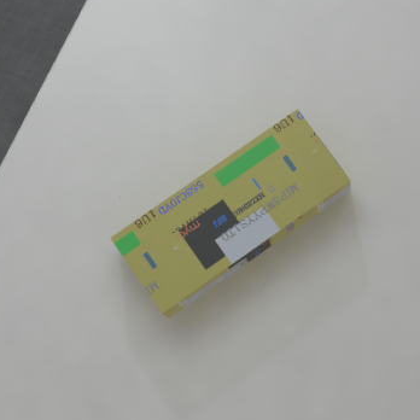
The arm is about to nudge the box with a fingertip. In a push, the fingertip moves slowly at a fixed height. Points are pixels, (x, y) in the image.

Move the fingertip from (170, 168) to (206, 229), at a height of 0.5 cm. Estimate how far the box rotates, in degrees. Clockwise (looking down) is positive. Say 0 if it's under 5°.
-23
